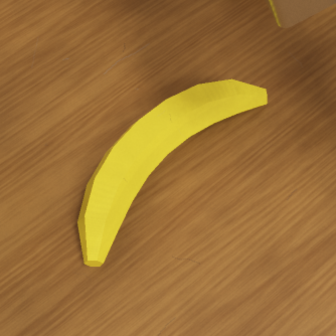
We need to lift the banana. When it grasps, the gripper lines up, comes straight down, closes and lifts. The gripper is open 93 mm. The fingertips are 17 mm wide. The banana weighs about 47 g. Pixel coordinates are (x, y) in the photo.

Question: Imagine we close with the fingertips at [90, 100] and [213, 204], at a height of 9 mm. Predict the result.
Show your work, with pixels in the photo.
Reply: Way in: clear.
The fingers overlap it by 15 mm from their tips.
Width at the pads: 27 mm
Once gripped, the pads press on it head-on.
Weight: about 47 g
Center of mass: [157, 147], 6 mm horizontally from the middle of where it's gripped
The pads can hold that.
Answer: It's held firmly, and lifts cleanly.
